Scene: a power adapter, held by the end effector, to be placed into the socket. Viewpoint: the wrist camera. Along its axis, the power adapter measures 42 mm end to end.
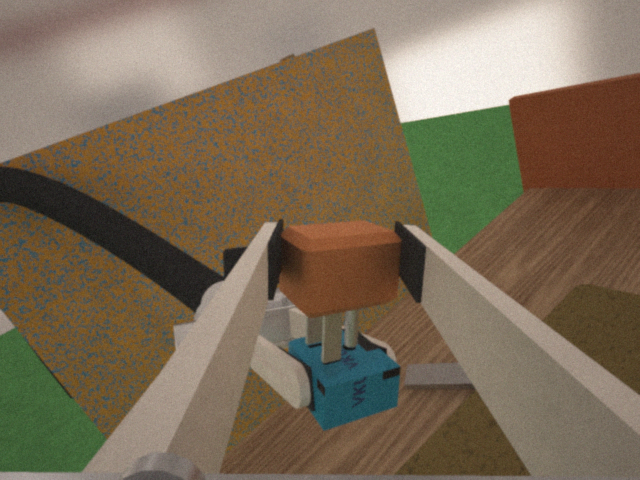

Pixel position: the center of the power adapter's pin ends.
(335, 348)
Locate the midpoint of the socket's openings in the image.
(335, 350)
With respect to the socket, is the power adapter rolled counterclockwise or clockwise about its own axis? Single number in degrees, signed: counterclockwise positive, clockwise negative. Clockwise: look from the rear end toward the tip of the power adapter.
0
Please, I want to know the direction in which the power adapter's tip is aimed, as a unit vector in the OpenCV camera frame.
[-0.02, 0.97, 0.25]
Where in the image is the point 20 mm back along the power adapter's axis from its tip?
(337, 294)
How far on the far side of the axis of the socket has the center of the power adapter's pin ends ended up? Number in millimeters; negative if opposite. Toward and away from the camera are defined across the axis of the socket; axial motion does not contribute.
-13
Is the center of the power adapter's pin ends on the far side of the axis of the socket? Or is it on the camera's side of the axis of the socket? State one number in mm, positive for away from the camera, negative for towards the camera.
-13
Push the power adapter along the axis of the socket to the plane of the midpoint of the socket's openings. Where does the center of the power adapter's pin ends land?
(335, 368)
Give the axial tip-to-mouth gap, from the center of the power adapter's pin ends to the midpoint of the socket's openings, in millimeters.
8
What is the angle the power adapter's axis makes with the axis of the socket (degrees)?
0
